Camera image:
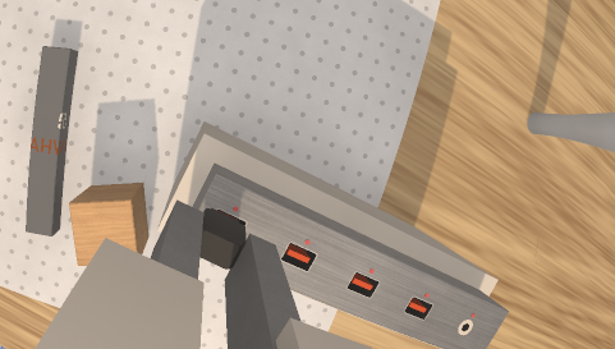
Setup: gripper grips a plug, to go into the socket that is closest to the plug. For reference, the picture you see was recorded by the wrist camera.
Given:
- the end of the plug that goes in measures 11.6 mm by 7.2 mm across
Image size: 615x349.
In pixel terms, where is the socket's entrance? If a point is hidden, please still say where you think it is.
(227, 224)
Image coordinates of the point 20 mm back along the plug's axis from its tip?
(218, 237)
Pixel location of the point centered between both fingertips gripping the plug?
(214, 246)
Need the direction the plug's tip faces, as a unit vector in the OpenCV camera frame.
[0.03, -0.10, 0.99]
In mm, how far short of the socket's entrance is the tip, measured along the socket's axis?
0.7 mm
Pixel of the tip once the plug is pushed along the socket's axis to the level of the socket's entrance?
(220, 222)
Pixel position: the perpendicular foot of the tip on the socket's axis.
(227, 225)
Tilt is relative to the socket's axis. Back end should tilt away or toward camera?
away
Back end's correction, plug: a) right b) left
a
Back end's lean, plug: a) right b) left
b
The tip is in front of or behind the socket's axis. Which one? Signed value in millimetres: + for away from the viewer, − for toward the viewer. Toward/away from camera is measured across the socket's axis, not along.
-1.3
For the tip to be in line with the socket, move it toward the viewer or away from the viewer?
Away
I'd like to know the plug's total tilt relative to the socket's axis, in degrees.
5
